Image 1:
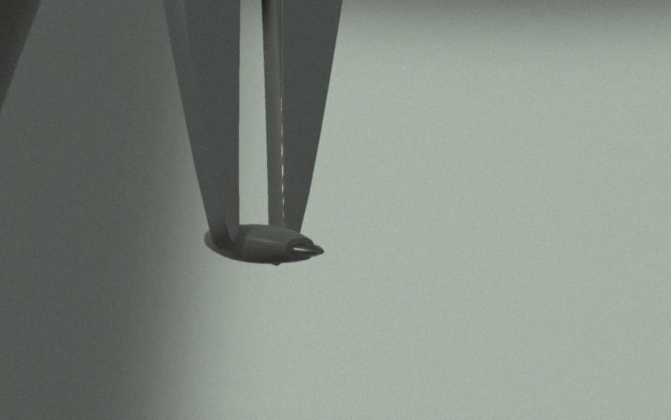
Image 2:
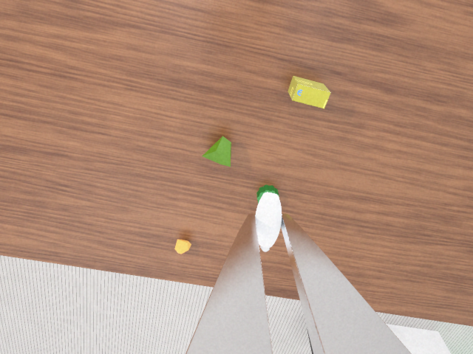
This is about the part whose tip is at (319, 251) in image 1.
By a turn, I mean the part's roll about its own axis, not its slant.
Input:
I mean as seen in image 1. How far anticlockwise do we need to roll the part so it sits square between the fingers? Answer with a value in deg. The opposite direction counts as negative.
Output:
-17.2
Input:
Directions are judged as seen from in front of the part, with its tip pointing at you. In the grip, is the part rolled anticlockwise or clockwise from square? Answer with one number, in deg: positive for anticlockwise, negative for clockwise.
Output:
17.2
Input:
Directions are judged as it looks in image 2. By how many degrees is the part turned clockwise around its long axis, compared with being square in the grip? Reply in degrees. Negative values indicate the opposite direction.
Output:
17.2
